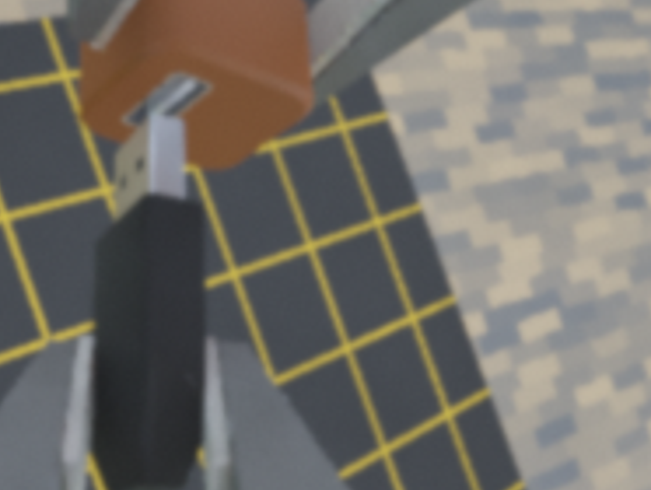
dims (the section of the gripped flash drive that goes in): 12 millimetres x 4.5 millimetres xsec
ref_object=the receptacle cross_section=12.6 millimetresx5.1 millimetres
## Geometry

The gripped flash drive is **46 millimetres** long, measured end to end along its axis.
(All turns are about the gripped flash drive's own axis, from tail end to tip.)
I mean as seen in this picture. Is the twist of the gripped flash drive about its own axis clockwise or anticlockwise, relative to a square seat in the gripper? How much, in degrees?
clockwise, 24°

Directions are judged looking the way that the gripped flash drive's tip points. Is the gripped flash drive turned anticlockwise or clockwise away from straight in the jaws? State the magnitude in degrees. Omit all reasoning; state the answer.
clockwise, 24°

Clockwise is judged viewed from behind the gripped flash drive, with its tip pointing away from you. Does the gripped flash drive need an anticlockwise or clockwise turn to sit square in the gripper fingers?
anticlockwise
